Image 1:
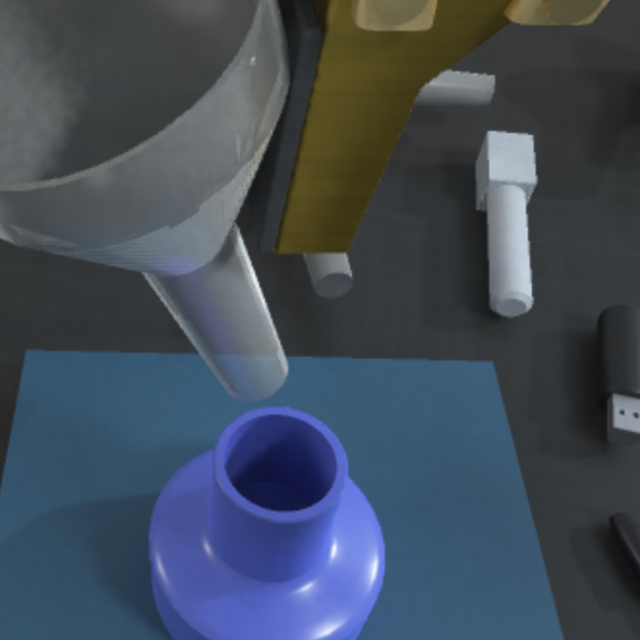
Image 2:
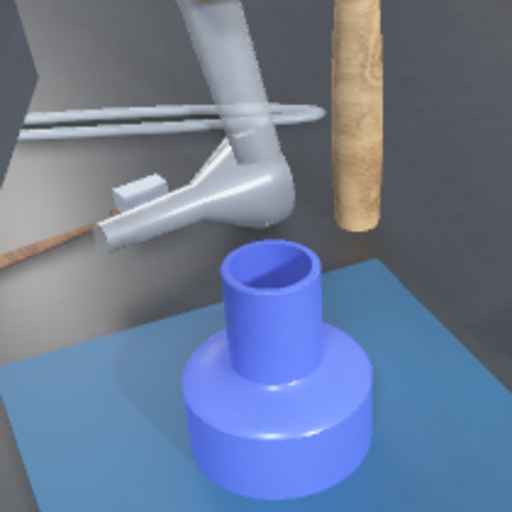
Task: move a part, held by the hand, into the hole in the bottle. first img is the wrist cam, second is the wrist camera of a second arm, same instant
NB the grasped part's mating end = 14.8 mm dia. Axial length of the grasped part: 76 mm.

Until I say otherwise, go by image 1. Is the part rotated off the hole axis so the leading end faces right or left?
Right

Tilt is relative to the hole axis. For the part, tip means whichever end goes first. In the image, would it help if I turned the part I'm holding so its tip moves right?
No

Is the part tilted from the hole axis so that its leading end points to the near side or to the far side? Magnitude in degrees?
11° to the far side

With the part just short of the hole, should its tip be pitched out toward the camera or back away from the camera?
Out toward the camera

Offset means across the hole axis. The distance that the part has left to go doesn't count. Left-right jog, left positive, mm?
-7.3 mm

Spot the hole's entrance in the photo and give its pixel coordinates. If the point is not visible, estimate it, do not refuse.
(279, 461)

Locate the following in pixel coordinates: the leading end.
(254, 371)

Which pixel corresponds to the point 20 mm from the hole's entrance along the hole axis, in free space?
(290, 407)

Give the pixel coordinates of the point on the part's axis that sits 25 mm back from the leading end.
(214, 297)

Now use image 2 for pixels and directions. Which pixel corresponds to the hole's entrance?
(270, 265)

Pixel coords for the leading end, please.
(258, 156)

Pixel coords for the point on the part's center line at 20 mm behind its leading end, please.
(234, 80)

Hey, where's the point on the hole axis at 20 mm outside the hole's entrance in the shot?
(266, 200)

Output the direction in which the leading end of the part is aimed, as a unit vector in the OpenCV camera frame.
[0.26, 0.88, 0.39]

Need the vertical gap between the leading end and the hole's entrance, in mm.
29.0

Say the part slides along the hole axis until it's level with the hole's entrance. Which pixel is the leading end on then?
(265, 251)

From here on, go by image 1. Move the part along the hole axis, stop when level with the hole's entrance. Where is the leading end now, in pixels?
(244, 453)

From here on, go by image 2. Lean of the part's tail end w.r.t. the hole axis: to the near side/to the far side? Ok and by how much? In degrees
14° to the far side

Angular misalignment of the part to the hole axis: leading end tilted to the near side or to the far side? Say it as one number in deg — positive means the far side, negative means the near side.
-14

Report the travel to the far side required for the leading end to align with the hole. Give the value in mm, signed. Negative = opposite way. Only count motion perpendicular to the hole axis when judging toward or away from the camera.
-7.2

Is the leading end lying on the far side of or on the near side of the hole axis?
Far side
